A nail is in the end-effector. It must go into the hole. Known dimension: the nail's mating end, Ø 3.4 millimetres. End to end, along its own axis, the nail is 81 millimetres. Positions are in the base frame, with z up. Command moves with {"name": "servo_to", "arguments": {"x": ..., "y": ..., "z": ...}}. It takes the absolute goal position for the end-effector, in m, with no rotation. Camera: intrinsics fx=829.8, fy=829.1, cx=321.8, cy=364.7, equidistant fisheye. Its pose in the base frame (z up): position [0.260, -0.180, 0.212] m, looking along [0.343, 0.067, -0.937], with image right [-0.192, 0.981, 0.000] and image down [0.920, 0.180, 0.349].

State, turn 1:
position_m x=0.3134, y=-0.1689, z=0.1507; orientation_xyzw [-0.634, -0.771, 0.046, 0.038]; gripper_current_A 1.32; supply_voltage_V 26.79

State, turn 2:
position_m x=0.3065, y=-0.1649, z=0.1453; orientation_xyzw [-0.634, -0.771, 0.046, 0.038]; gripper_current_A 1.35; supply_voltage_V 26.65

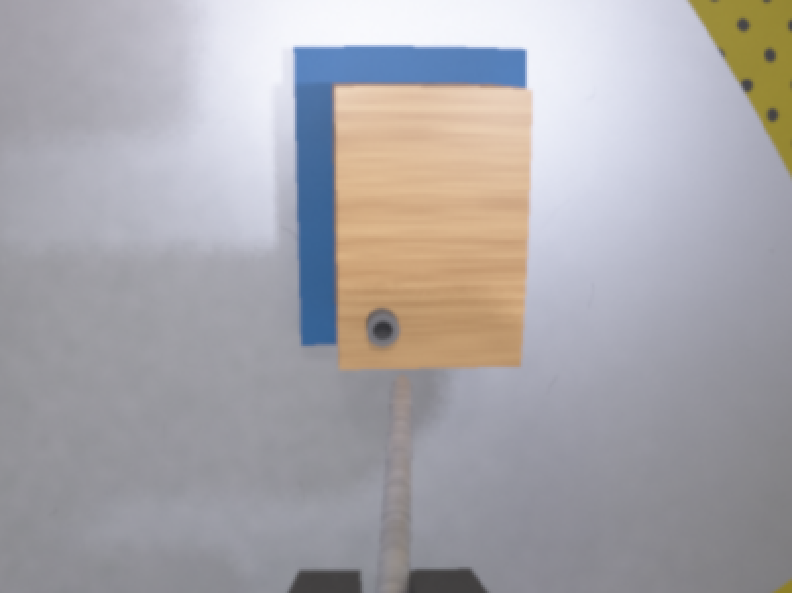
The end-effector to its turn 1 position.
{"name": "servo_to", "arguments": {"x": 0.3134, "y": -0.1689, "z": 0.1507}}
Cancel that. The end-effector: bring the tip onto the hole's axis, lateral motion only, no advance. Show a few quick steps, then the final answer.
Now at x=0.3065, y=-0.1649, z=0.1453
Move by x=0.0015, y=-0.0008, z=0.0000
x: 0.3065 + 0.0015 = 0.3080
y: -0.1649 - 0.0008 = -0.1657
z: 0.1453 + 0.0000 = 0.1453
=> {"name": "servo_to", "arguments": {"x": 0.3080, "y": -0.1657, "z": 0.1453}}
